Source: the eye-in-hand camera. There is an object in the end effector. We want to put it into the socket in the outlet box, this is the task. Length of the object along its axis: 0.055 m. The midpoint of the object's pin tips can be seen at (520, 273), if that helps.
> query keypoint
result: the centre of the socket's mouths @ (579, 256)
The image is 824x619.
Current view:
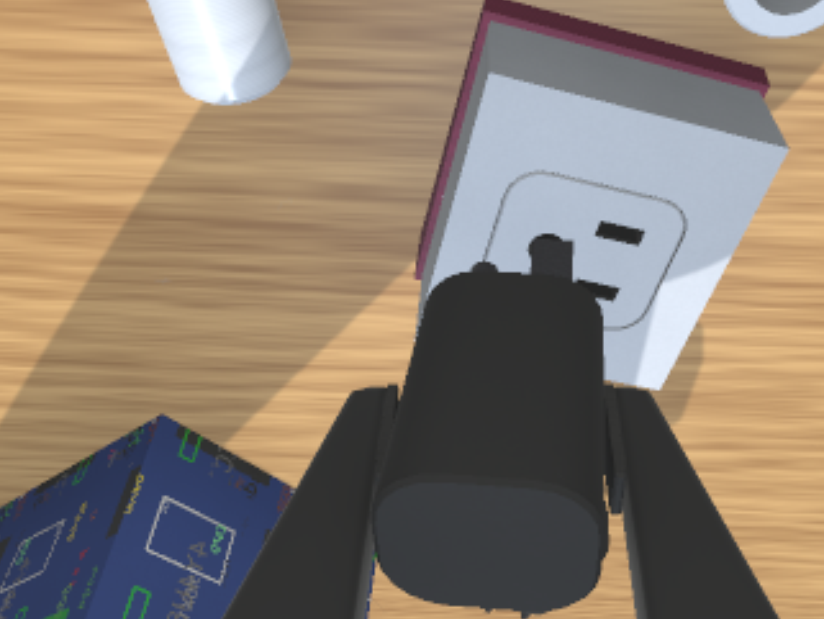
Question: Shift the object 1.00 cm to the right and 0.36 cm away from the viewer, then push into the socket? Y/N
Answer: No. Tilt the object's back end 5° to the right and 2° away from the viewer, pivoting on its leading end. Roll it 15° clockwise, as seen from its back end. Then make that move, and guide it straight in.
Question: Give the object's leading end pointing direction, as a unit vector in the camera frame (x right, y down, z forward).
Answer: [0.09, -0.60, 0.80]
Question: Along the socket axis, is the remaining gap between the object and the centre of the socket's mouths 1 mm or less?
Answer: No
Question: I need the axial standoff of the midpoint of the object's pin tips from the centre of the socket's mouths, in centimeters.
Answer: 0.83 cm
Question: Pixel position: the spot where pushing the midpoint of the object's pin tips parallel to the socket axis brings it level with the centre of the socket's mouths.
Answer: (519, 244)
